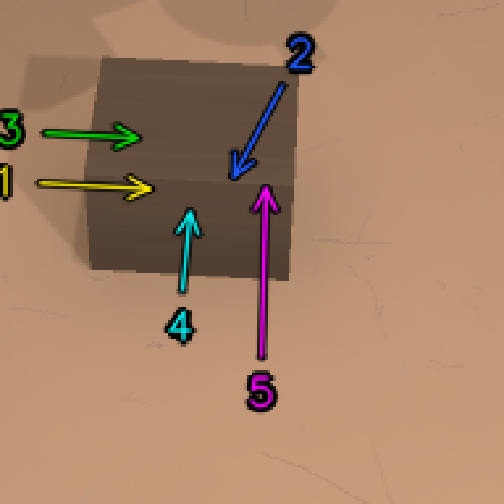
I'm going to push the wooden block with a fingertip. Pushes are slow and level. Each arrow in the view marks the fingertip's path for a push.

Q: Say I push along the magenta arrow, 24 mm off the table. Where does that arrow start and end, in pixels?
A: From [261, 356] to [266, 189]

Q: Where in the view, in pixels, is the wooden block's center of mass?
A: [194, 168]

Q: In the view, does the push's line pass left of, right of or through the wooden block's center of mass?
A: Right of it

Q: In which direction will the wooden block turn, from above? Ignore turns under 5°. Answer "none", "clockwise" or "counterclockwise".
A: counterclockwise
